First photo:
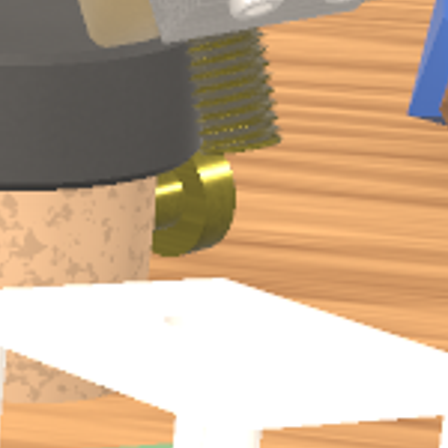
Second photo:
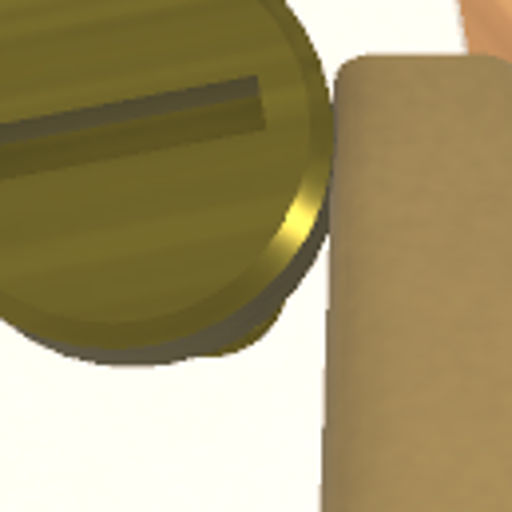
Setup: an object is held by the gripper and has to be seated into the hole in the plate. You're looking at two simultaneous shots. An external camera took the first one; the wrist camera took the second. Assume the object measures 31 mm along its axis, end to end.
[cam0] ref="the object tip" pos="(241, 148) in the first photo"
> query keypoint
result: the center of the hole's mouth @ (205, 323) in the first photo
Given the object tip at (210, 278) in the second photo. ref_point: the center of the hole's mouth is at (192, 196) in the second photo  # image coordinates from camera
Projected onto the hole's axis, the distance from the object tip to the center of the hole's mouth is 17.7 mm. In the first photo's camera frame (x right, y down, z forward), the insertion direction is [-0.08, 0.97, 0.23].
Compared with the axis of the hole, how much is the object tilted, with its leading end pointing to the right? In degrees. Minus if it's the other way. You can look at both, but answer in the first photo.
14.6

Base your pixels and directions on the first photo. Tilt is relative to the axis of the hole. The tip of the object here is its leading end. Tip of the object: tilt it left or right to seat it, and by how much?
Left by 14.6°

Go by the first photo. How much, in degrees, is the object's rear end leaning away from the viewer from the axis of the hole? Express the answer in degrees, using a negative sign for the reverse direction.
2.7

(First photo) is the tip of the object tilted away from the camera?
no

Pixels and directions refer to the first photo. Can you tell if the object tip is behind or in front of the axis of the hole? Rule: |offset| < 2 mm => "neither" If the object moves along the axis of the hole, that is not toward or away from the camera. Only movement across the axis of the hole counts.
In front

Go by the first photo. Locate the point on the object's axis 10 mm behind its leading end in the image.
(225, 41)

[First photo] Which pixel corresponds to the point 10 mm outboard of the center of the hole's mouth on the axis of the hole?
(216, 220)

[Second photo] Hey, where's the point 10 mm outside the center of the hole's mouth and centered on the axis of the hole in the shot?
(209, 189)

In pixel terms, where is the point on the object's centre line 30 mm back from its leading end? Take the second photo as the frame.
(120, 137)

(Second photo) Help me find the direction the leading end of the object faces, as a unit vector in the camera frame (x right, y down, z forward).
[0.02, 0.20, 0.98]

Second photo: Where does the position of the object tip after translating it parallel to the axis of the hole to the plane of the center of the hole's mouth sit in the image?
(179, 279)

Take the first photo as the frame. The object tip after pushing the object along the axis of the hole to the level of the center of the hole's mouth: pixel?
(221, 334)
